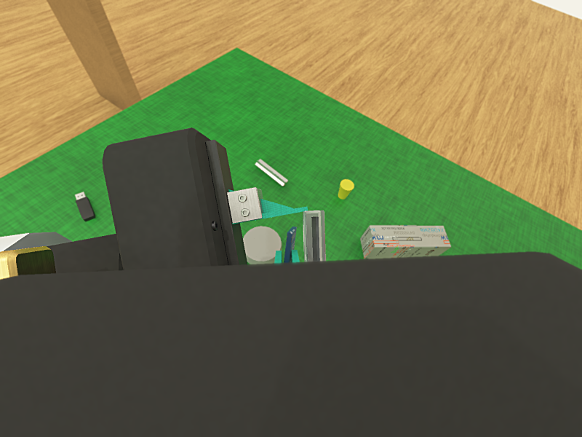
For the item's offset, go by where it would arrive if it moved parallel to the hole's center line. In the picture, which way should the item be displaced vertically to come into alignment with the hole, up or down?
Up
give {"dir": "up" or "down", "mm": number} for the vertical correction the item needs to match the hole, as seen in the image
{"dir": "up", "mm": 4.0}
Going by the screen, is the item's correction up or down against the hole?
The correction is up on the screen.
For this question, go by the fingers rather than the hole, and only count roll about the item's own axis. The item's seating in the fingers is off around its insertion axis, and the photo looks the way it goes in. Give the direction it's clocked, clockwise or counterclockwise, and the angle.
clockwise, 9°
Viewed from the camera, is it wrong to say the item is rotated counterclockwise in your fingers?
Yes
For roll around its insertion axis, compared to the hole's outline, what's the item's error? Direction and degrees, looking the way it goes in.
Clockwise 9°
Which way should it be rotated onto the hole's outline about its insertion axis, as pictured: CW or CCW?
CCW
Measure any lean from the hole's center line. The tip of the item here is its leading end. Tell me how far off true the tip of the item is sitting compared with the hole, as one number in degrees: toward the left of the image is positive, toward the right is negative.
-5°
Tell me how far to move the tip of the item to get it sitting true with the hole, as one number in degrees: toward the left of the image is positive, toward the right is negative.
5°
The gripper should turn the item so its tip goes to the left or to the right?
So the tip goes to the left.
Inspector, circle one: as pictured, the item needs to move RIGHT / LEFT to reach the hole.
Right
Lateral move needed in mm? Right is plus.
12.7 mm
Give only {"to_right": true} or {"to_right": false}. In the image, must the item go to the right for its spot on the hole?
{"to_right": true}
